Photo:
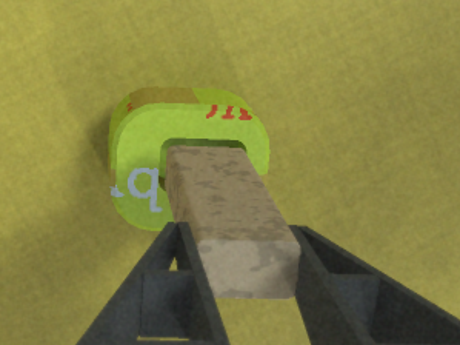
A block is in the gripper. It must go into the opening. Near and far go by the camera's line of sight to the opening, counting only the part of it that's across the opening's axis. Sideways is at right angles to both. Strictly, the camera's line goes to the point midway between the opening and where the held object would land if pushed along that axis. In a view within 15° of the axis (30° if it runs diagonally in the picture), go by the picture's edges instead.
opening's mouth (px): (202, 166)
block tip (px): (204, 169)
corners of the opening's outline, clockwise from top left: (161, 137), (247, 140), (242, 194), (157, 192)
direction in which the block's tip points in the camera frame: [-0.07, -0.35, 0.93]
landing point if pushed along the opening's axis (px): (197, 152)
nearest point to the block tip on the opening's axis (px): (210, 184)
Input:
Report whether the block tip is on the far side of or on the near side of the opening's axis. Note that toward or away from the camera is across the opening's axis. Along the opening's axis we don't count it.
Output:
near side
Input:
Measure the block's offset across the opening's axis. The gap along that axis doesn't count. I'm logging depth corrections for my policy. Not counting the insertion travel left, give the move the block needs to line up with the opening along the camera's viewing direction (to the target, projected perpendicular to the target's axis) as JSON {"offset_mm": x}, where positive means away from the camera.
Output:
{"offset_mm": 3.3}
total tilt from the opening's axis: 0°
